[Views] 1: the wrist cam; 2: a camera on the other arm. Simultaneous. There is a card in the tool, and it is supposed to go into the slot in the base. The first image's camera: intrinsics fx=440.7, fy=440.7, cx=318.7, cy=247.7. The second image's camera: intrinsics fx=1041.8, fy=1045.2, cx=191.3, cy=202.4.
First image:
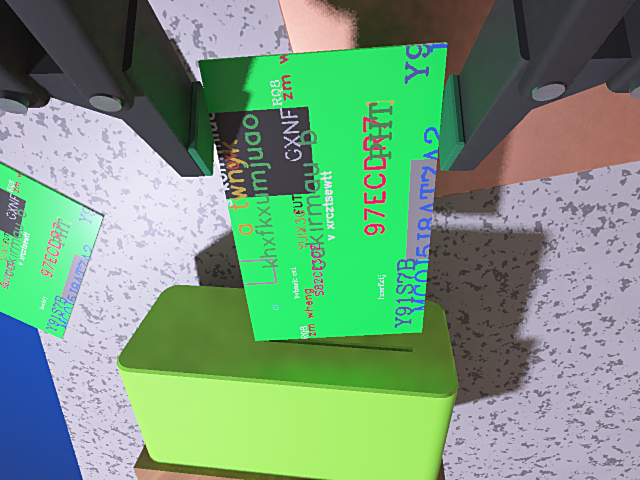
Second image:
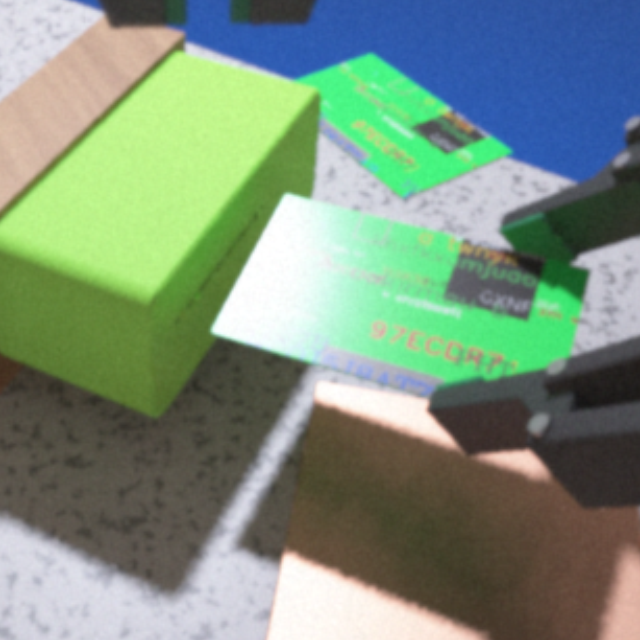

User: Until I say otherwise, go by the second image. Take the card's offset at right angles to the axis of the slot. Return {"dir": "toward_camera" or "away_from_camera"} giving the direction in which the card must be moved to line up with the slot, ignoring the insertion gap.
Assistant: {"dir": "away_from_camera"}
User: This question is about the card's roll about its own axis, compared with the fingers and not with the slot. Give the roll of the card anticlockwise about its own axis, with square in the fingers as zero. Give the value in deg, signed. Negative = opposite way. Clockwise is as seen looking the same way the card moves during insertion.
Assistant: 1
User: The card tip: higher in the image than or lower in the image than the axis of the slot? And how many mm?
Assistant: 3.2 mm higher
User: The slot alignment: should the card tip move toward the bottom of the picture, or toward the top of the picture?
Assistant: Down
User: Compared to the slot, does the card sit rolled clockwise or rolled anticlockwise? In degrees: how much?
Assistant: 7 deg anticlockwise
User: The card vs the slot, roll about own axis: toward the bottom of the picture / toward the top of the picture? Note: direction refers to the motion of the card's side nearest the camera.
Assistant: Down
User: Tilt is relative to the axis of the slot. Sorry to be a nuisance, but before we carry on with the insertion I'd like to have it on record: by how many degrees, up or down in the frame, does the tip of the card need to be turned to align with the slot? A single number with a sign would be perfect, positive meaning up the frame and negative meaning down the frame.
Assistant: +3°
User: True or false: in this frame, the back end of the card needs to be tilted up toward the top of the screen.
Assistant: False
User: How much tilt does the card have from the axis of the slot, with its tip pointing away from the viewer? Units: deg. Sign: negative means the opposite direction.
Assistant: -1
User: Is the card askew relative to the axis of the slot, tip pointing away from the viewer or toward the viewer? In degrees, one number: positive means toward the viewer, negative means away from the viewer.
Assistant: 1
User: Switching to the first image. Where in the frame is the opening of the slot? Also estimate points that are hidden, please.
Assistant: (333, 343)
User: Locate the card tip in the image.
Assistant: (338, 336)
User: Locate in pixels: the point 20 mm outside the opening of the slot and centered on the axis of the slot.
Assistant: (334, 299)
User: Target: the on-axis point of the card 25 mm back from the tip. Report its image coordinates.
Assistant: (334, 274)
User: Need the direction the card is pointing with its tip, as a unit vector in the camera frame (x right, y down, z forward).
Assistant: [0.07, 0.83, 0.56]
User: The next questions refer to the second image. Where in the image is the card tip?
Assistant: (250, 260)
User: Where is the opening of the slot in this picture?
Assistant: (221, 262)
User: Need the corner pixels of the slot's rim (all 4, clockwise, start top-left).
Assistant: (260, 208), (260, 212), (177, 322), (177, 318)
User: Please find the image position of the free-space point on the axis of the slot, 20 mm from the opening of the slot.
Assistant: (285, 284)
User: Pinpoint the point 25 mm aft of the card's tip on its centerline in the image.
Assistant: (336, 283)
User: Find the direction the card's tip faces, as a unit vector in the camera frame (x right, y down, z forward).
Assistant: [-0.91, -0.23, 0.36]
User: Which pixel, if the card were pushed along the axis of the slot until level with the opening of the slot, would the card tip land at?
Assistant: (218, 249)
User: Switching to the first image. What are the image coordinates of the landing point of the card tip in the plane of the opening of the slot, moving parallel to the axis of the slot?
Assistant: (337, 357)
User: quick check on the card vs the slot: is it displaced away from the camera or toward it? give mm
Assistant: toward the camera, 6.5 mm
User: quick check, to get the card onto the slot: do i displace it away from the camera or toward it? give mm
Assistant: away from the camera, 6.5 mm
